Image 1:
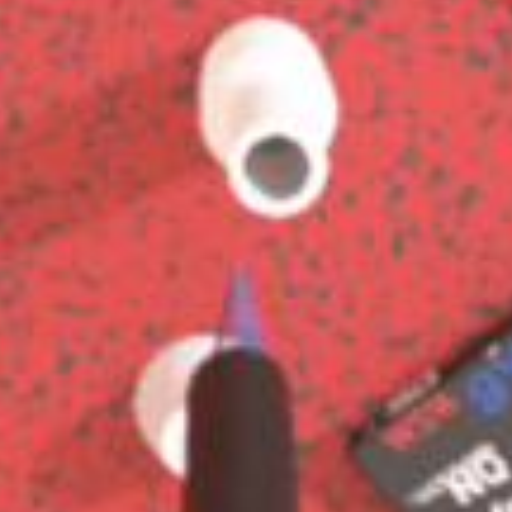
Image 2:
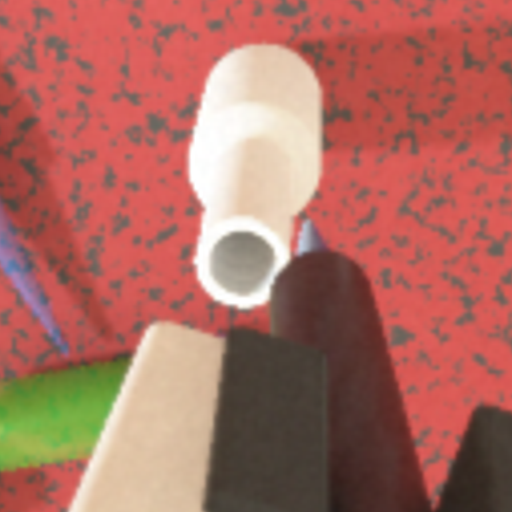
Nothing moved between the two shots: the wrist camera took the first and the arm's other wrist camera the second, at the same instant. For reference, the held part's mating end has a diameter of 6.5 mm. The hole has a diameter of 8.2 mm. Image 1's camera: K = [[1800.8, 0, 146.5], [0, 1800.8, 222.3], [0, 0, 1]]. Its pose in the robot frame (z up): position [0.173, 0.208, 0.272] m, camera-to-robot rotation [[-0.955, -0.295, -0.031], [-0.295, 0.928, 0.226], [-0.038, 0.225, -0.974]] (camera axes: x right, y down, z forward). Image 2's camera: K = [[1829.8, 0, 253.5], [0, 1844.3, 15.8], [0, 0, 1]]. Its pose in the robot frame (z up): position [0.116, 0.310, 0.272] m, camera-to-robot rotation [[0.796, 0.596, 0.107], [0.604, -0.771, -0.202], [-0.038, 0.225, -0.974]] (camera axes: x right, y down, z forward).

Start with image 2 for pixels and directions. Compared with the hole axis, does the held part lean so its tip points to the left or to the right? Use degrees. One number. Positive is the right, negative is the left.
-2

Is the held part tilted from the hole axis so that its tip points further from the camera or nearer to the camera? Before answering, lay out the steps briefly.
Tip at (308, 225)
50 mm back along its center line: (330, 358)
If it were straight, that would be at (303, 424)
The difference has a component of 65.7 px nearer to the camera
At about 11.05 px/mm, that's 65.7 / 11.05 = 5.9 mm
Its back end leans asin(5.9 / 50) = 7° that way, so its tip points further from the camera
Answer: Further

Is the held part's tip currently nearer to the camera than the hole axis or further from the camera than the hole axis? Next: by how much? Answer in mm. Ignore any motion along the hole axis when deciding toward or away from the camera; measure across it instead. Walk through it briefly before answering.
Tip at (308, 225), hole at (242, 263)
Gap along the axis ≈ 8.3 mm
Pushed straight in, it lands at (309, 200)
Its miss has a component of 67.4 px nearer to the camera
Scale that way ≈ 8.19 px/mm
Offset = 67.4 / 8.19 = 8.2 mm
Answer: 8.2 mm nearer
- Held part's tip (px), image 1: (235, 270)
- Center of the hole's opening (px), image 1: (276, 168)
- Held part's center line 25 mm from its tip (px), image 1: (237, 364)
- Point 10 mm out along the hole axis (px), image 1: (279, 186)
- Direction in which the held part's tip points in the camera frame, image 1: [0.04, -0.34, 0.94]
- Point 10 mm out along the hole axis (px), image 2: (239, 295)
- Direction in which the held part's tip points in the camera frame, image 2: [-0.01, -0.11, 0.99]
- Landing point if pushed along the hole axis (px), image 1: (235, 252)

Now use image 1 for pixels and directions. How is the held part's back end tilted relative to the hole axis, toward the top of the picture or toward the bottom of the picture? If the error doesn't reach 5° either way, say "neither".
Down

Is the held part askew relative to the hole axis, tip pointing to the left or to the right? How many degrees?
0°
